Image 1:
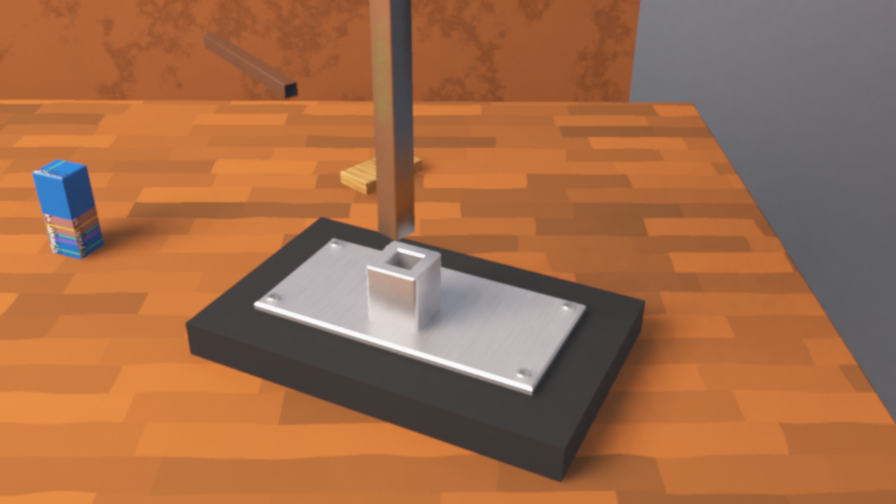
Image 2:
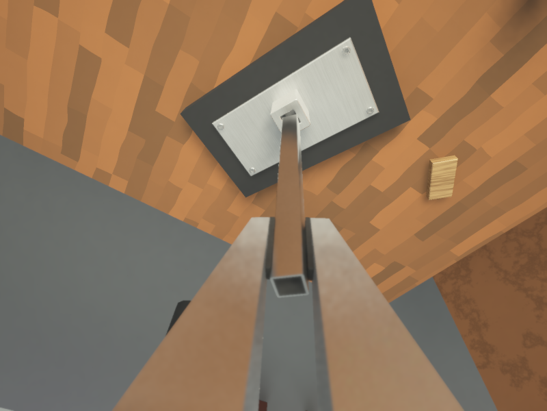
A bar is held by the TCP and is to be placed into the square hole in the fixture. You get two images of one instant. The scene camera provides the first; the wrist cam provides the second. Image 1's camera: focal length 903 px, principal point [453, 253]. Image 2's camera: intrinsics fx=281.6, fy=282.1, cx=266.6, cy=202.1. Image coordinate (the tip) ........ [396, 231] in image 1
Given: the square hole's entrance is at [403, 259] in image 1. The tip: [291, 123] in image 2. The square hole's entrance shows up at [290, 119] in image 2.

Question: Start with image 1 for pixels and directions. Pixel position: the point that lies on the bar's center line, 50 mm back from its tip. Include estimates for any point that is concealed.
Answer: [393, 103]

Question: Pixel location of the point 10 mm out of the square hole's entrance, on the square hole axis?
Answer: [403, 236]

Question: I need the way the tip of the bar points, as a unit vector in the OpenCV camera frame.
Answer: [-0.01, 0.86, 0.52]

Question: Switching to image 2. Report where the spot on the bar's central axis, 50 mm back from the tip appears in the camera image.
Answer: [290, 159]

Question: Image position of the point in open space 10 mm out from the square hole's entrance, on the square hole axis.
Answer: [290, 125]

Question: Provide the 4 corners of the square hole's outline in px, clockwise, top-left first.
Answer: [280, 117], [293, 109], [300, 122], [287, 129]

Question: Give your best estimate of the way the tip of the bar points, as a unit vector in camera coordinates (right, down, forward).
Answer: [0.07, -0.60, 0.80]

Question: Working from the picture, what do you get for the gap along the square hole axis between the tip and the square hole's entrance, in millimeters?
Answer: 13 mm

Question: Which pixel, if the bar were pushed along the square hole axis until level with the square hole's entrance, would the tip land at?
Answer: [291, 116]

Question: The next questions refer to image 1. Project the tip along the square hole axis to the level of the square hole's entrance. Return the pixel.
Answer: [397, 260]

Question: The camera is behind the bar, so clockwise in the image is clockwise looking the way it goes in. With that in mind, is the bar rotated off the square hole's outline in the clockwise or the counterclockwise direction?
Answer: It's rotated off in the clockwise direction.

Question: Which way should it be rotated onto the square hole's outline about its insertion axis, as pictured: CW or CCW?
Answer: CCW

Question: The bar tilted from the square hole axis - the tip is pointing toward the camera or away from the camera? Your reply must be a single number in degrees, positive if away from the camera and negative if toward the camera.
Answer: 0

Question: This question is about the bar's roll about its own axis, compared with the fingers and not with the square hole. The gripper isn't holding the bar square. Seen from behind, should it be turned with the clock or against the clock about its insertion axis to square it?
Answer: It should be turned with the clock.

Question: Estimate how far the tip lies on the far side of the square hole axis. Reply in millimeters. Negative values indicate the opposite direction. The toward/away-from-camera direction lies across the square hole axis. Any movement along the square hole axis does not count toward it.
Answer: -1

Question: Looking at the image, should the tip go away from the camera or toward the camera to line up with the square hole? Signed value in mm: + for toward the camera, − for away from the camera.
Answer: -1
